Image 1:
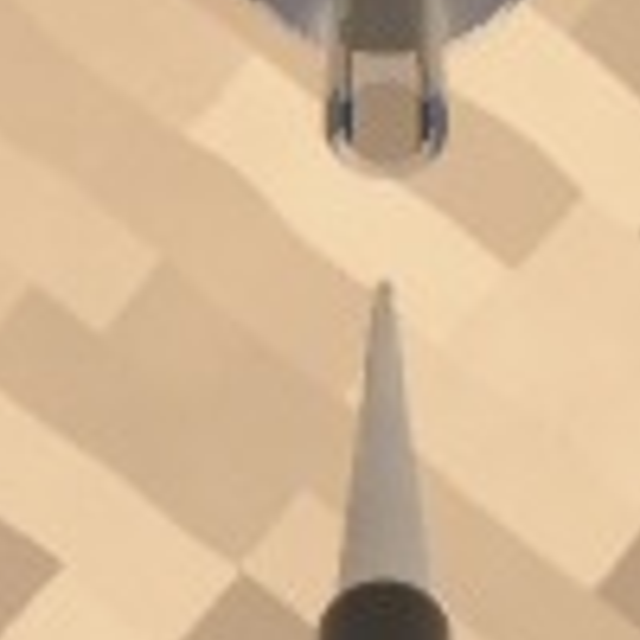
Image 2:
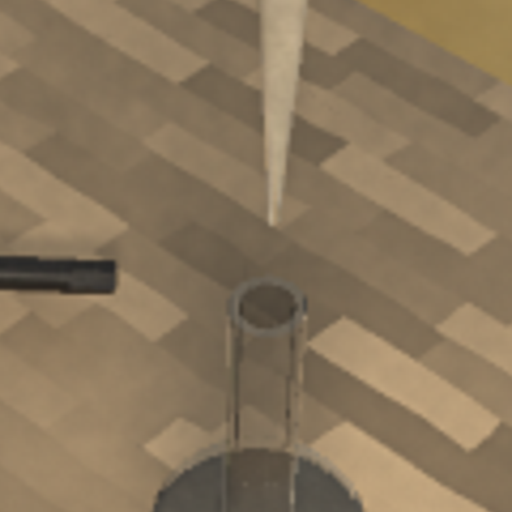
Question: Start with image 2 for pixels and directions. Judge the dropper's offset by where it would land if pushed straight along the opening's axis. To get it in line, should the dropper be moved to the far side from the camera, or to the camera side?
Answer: To the far side from the camera, 3.9 mm.
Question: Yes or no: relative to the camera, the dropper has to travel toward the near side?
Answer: No
